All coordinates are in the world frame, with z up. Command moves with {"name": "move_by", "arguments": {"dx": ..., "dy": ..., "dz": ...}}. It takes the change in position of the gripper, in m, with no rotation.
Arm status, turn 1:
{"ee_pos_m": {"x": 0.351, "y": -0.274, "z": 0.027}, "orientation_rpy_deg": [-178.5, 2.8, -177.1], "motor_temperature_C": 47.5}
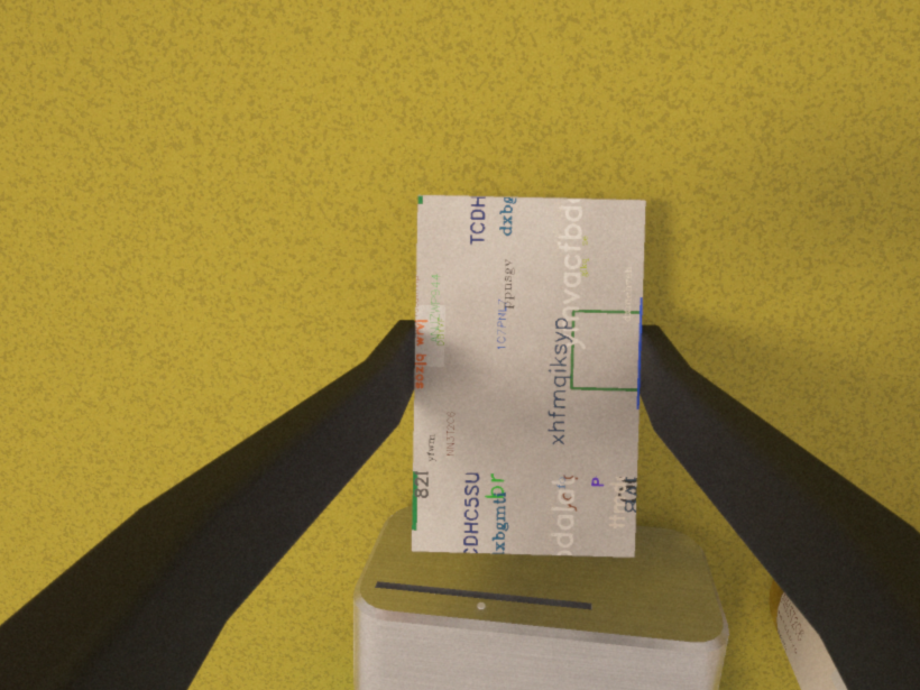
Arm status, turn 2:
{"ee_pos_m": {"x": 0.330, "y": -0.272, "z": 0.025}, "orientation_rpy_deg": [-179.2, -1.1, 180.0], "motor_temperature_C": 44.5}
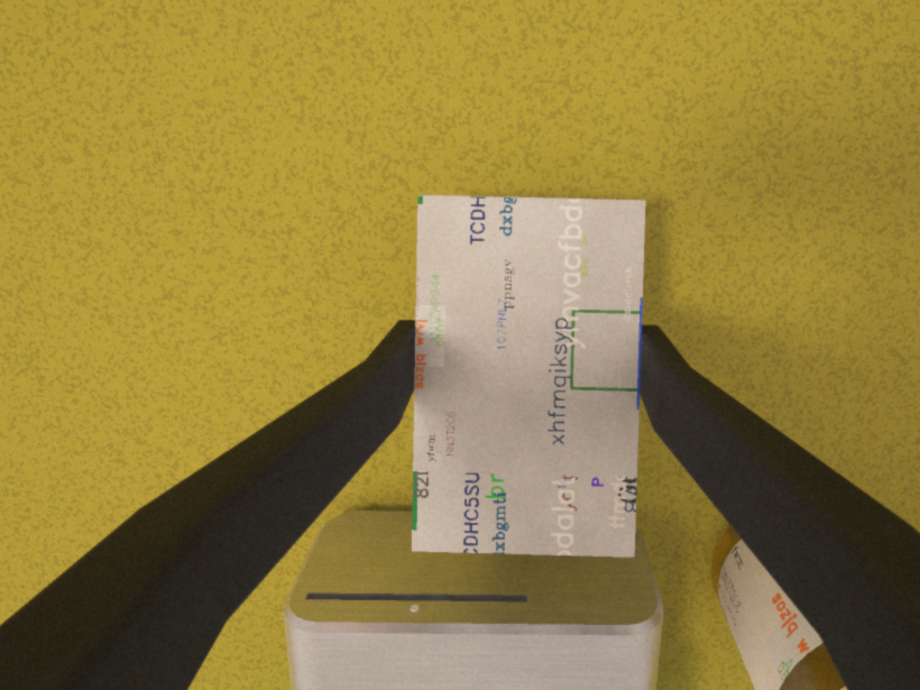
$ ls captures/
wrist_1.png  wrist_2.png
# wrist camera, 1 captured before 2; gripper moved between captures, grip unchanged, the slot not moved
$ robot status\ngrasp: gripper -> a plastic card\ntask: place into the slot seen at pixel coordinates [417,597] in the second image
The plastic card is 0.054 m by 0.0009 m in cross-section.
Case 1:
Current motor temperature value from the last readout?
44.5 C
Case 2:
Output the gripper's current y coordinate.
-0.272 m
